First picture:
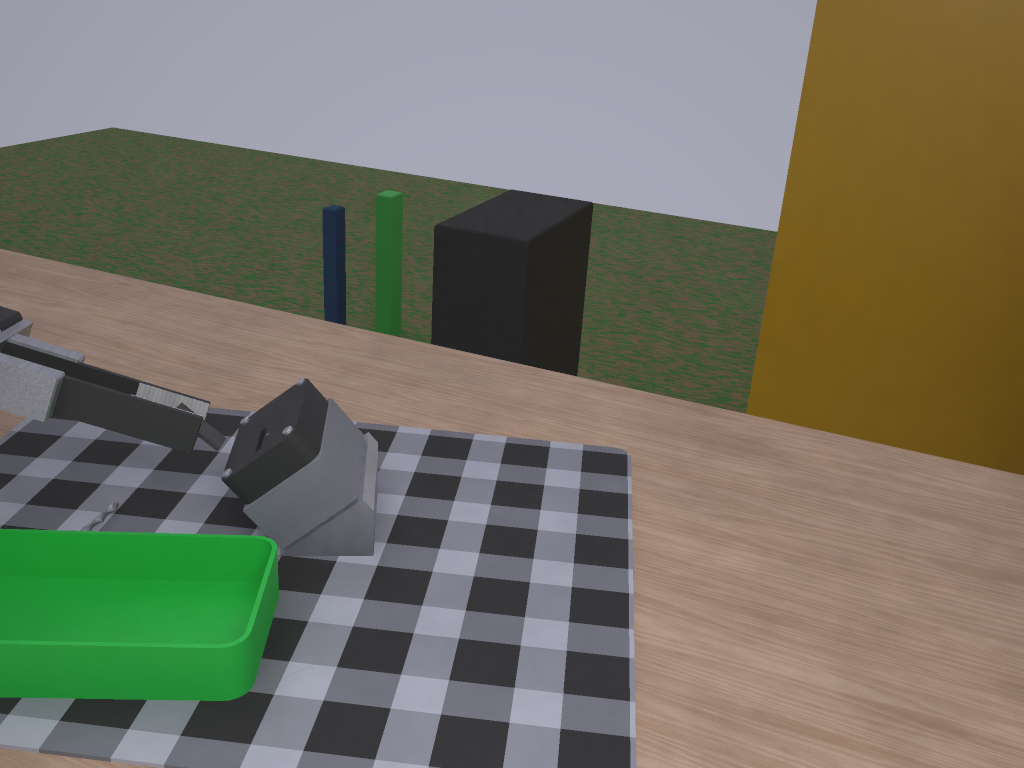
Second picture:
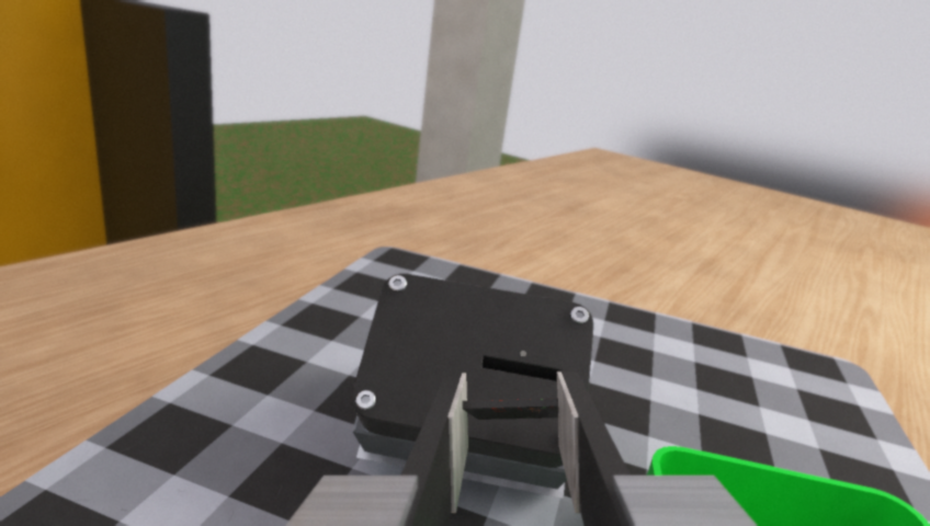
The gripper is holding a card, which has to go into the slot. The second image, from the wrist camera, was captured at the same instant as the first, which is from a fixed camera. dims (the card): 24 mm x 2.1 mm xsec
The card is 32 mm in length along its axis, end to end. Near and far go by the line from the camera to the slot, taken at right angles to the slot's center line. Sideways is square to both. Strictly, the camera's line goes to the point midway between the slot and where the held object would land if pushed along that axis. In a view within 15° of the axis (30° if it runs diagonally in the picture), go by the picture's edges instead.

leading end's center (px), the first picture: (221, 444)
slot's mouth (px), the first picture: (260, 439)
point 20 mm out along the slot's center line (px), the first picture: (236, 414)
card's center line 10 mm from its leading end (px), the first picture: (207, 433)
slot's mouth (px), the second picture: (521, 368)
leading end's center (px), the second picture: (518, 415)
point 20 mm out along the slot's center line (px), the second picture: (528, 346)
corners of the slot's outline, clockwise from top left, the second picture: (483, 355), (560, 369), (559, 381), (481, 367)
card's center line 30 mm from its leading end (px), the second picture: (510, 404)
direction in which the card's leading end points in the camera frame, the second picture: [0.15, 0.33, 0.93]
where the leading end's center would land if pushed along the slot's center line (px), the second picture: (514, 424)
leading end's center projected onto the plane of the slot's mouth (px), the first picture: (234, 458)

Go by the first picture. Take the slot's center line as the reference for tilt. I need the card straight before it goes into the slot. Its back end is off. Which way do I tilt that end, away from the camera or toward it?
Toward the camera.

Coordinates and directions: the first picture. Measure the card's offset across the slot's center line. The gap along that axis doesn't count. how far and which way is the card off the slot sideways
17.2 mm left

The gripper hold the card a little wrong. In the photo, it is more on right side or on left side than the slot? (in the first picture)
Left side

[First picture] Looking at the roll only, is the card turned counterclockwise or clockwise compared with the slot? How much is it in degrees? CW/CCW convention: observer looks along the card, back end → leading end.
counterclockwise, 10 degrees

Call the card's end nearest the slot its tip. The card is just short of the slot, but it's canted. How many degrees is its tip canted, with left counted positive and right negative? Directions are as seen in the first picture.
-7°
